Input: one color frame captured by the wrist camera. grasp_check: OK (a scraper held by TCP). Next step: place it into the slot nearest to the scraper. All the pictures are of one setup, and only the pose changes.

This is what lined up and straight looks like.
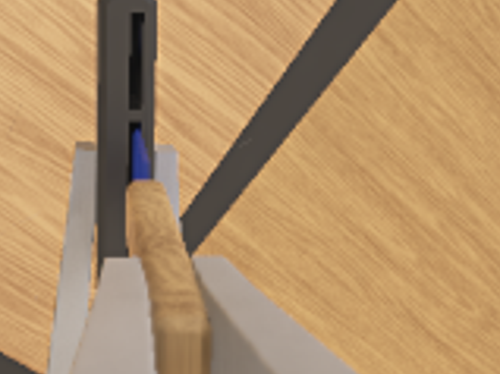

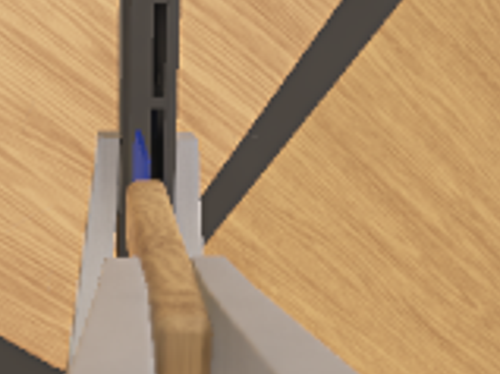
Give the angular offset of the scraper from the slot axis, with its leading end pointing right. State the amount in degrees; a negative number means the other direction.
0

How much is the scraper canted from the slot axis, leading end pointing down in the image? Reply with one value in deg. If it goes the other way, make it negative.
0

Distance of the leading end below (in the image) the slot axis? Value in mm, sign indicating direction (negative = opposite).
2.3

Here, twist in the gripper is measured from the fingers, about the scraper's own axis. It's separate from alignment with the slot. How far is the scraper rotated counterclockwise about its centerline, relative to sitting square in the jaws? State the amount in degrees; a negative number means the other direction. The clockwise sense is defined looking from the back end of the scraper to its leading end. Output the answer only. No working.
-1

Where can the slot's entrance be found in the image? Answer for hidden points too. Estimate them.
[157, 153]

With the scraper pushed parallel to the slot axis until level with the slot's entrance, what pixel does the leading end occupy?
[133, 160]

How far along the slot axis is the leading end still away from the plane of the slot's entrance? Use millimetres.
Can't tell exactly from nearly end-on: about 0 to 22 mm. A side view would help.

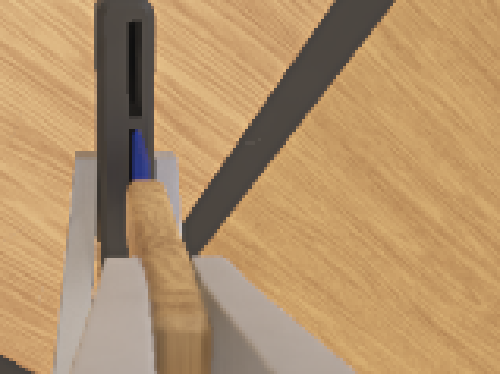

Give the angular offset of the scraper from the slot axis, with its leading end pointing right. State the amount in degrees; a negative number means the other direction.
0

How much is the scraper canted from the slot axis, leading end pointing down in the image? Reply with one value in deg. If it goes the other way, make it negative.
0

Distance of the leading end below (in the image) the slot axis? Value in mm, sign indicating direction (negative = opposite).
-2.1

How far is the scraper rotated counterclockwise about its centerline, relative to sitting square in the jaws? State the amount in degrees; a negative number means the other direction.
0

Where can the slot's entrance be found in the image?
[135, 174]

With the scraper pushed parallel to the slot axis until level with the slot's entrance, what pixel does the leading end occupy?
[134, 167]

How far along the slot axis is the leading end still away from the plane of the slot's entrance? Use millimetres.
Can't tell exactly at this size: about 0 to 13 mm. A closer look would help.

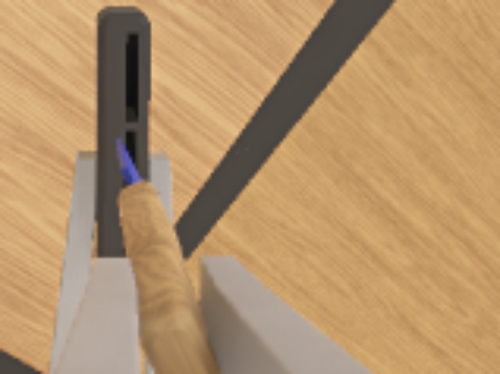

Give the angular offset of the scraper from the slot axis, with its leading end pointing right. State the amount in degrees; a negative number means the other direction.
0

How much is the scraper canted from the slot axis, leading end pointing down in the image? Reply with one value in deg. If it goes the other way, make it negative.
0

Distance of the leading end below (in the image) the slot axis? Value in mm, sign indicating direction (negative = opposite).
-7.4

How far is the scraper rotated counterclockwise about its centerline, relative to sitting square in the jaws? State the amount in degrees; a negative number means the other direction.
26

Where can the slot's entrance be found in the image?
[130, 173]

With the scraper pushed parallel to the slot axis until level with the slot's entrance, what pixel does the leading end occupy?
[130, 150]

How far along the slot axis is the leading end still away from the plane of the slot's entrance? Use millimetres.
Can't tell exactly from nearly end-on: about 8 to 40 mm. A side view would help.

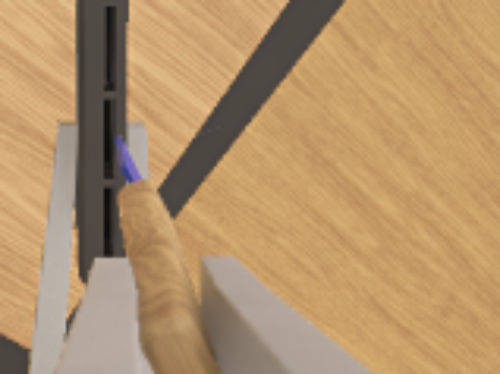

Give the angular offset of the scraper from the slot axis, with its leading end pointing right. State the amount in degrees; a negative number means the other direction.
2

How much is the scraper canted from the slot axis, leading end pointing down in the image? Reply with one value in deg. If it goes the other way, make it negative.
0

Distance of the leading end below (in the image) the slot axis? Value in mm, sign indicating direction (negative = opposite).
-2.2

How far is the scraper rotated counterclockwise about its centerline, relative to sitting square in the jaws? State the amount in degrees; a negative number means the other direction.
27

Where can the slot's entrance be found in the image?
[109, 139]

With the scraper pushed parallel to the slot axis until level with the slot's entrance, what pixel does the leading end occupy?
[122, 133]

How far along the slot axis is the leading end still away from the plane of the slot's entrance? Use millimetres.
Can't tell exactly from nearly end-on: about 29 to 62 mm. A side view would help.

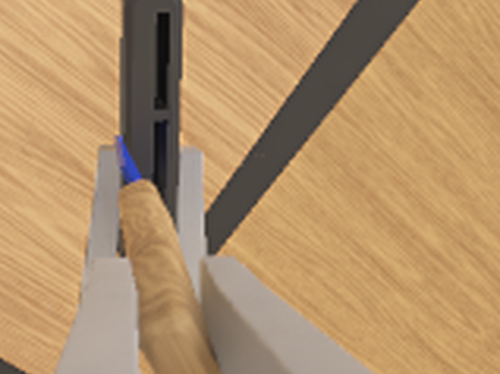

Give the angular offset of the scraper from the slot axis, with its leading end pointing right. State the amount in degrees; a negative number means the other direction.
0

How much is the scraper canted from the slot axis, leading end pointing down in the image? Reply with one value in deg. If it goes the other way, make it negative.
-2

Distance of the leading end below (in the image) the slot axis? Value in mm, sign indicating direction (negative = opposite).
0.0

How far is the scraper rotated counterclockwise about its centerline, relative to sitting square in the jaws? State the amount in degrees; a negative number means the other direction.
28

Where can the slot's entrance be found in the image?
[159, 166]

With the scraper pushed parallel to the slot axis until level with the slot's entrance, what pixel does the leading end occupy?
[134, 166]

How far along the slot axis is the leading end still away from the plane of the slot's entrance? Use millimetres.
Can't tell exactly from nearly end-on: about 0 to 15 mm. A side view would help.
